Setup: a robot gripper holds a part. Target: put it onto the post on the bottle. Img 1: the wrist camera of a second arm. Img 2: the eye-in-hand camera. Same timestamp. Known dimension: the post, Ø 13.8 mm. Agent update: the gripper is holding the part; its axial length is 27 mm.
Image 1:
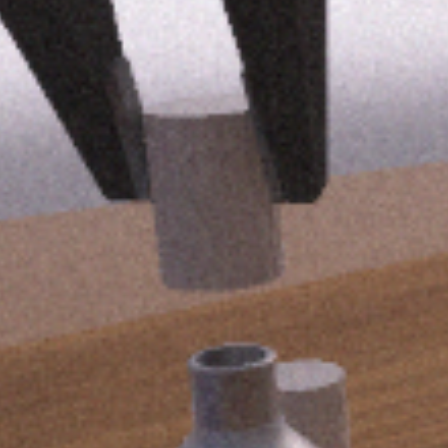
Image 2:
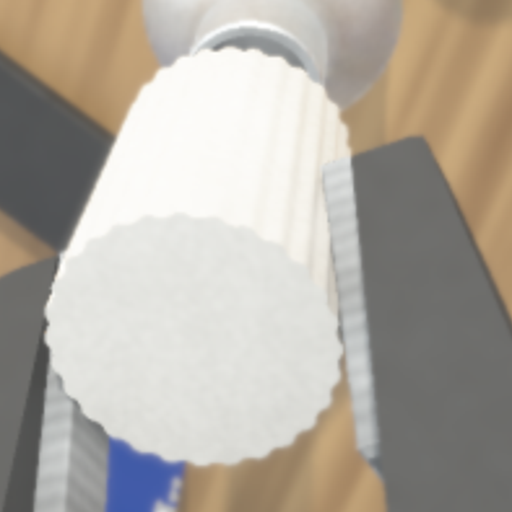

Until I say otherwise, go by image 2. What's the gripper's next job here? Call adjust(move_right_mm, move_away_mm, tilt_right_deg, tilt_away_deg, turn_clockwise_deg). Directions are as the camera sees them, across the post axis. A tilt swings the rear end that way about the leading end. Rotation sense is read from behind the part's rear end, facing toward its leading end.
adjust(0.2, 0.2, 0, 0, 0)
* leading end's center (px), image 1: (223, 274)
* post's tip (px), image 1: (231, 356)
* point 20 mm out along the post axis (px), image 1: (219, 233)
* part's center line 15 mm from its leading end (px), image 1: (214, 180)
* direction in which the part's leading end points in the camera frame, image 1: [0.05, 0.96, 0.29]
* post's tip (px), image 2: (252, 89)
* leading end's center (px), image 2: (236, 151)
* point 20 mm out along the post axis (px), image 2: (228, 193)
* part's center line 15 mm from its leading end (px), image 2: (213, 246)
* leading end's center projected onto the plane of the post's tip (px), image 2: (250, 86)
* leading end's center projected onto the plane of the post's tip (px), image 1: (231, 356)
